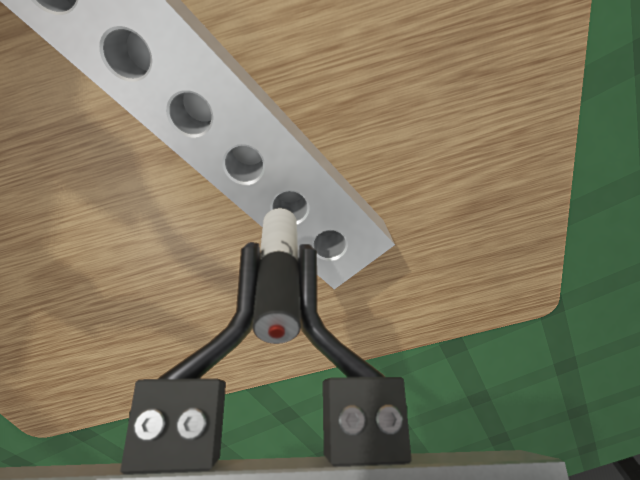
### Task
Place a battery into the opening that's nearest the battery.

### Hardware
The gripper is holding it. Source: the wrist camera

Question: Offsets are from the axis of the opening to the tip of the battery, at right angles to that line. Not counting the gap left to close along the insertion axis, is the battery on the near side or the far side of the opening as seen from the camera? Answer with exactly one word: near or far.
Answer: near

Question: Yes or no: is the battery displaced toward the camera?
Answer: Yes
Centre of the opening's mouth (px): (290, 208)
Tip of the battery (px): (280, 222)
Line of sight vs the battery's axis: 32°
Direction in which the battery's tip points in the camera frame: [-0.07, -0.57, 0.82]

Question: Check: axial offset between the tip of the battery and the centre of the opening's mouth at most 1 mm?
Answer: No
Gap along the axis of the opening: 12.1 mm
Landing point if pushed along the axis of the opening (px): (280, 205)
